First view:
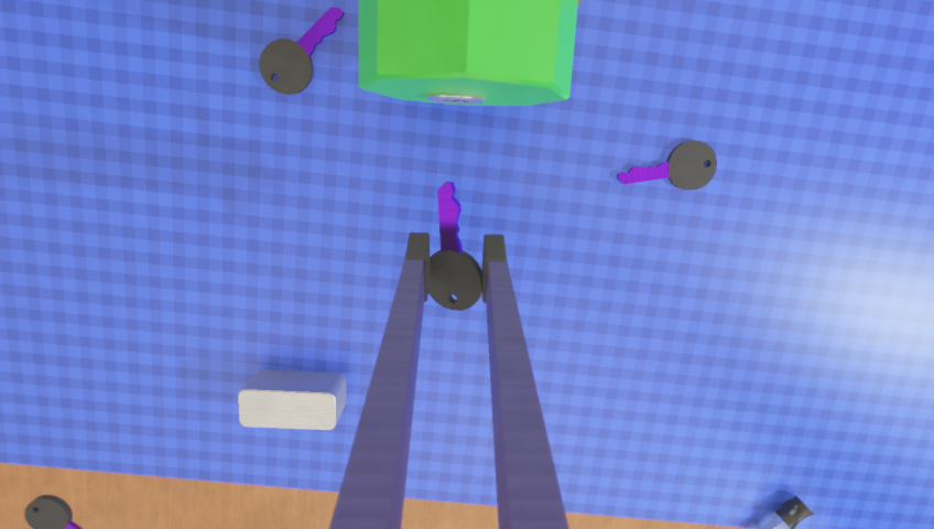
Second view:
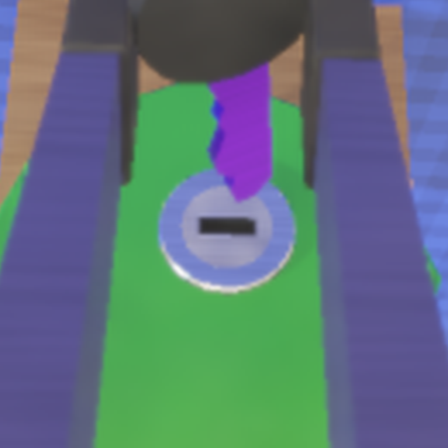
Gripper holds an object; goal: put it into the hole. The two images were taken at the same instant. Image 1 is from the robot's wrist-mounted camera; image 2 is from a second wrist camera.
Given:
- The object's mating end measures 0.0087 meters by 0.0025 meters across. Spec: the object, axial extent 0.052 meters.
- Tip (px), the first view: [448, 182]
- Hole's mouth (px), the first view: [455, 100]
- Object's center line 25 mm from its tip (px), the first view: [451, 246]
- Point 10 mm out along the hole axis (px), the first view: [454, 128]
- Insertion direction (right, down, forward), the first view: [0.05, -0.97, -0.22]
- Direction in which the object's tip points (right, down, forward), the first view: [-0.03, -0.93, -0.37]
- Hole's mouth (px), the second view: [227, 226]
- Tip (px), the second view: [241, 193]
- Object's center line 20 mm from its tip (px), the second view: [236, 100]
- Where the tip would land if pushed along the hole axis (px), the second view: [233, 282]
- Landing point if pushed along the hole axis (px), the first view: [451, 97]
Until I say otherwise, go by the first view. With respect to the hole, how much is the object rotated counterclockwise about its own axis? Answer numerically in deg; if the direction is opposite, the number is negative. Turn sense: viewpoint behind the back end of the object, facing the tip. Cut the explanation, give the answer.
25.4
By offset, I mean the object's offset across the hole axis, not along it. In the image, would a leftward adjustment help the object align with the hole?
No
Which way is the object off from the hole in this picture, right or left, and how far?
Left, 1.3 mm
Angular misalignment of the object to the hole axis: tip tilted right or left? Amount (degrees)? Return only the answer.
4.7 degrees left
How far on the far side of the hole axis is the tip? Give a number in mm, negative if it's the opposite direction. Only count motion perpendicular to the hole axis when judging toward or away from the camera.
-9.9
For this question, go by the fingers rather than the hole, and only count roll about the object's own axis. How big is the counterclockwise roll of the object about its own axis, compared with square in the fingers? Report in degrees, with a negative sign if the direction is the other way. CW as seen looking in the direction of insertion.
25.2
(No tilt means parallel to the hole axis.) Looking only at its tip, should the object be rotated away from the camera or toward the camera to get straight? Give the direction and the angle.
Away from the camera, 9.1°
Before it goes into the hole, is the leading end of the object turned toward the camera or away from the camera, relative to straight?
toward
